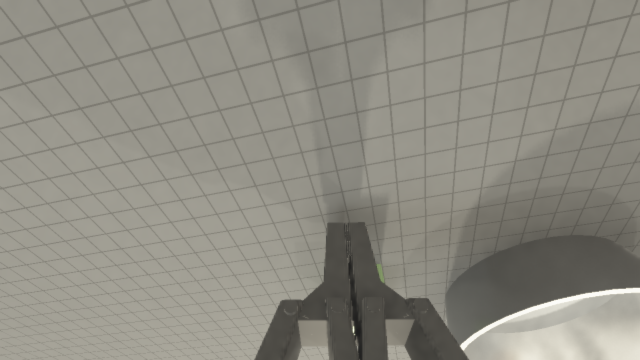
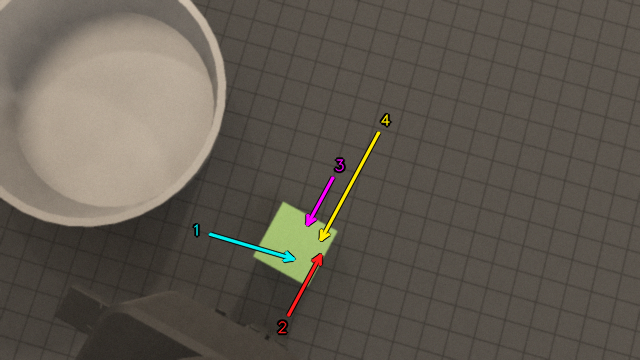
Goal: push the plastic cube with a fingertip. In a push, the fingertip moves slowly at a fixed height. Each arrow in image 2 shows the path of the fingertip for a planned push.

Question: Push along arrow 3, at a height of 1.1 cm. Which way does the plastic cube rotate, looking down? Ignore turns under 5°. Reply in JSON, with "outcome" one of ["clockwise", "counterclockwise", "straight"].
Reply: {"outcome": "straight"}
